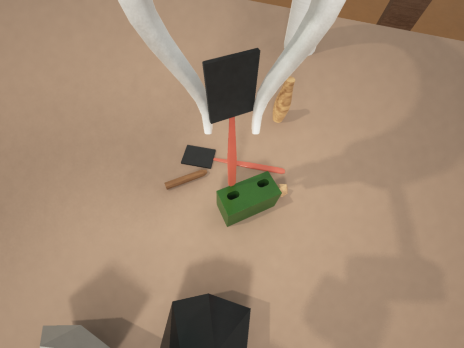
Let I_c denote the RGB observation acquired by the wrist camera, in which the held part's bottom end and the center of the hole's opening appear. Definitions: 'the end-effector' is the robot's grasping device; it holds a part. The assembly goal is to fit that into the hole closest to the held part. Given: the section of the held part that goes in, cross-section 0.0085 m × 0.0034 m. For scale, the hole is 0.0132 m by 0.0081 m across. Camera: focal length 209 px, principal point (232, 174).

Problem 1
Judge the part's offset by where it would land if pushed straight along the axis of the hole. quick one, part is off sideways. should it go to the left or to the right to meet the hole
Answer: to the right
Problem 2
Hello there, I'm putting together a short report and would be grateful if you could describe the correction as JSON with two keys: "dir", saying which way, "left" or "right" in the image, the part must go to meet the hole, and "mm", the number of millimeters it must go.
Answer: {"dir": "right", "mm": 2.6}
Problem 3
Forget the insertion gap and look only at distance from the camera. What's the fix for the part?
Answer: Move it toward the camera.
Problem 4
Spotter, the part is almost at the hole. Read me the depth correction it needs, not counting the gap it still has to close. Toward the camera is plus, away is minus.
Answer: +10.9 mm
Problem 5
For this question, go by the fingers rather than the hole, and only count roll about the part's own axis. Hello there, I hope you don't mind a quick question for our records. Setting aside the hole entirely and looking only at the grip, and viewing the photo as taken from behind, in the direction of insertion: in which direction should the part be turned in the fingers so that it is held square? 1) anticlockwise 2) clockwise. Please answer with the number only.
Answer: 2
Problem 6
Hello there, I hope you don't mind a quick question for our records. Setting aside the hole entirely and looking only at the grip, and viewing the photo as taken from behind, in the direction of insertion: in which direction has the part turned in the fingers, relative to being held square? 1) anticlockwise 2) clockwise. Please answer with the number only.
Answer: 1
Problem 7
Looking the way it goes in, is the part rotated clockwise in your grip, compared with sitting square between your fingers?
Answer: No
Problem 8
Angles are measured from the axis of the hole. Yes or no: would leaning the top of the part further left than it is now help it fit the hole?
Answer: no
